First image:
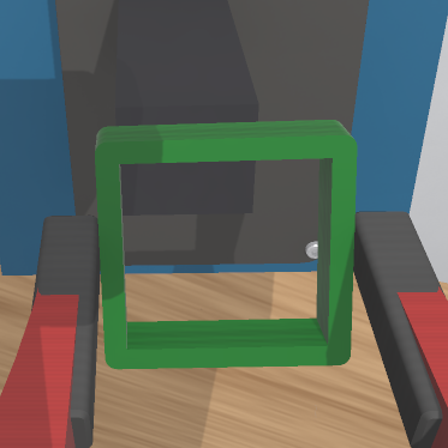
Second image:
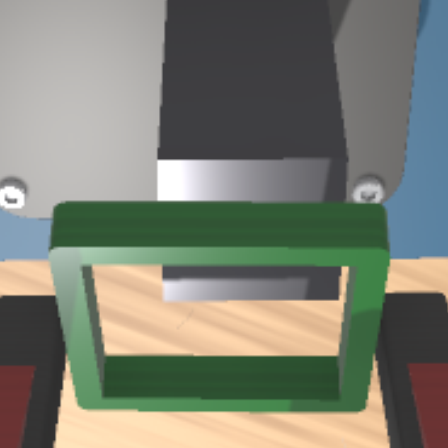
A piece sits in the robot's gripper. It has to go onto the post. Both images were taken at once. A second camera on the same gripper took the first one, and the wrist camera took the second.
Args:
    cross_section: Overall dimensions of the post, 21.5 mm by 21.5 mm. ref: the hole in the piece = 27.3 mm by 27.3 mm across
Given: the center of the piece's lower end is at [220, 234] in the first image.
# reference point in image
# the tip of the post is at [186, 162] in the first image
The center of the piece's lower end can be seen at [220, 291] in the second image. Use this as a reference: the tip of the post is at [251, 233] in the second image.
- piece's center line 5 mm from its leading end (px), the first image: [225, 254]
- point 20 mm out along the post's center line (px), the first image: [198, 262]
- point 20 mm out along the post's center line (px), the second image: [255, 352]
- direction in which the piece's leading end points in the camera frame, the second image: [0.04, -0.81, 0.59]
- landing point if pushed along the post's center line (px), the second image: [219, 218]
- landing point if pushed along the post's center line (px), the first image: [210, 173]

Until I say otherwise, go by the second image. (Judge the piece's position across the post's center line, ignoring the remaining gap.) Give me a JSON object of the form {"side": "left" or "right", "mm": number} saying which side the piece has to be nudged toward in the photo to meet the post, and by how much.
{"side": "right", "mm": 3.7}

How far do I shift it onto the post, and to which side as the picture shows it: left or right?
3.7 mm to the right

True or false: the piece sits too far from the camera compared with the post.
False

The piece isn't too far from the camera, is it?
No, it isn't.

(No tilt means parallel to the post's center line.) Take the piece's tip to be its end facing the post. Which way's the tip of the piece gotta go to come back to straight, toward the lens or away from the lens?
Away

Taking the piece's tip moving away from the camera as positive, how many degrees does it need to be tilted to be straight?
15°

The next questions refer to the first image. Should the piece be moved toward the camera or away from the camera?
toward the camera
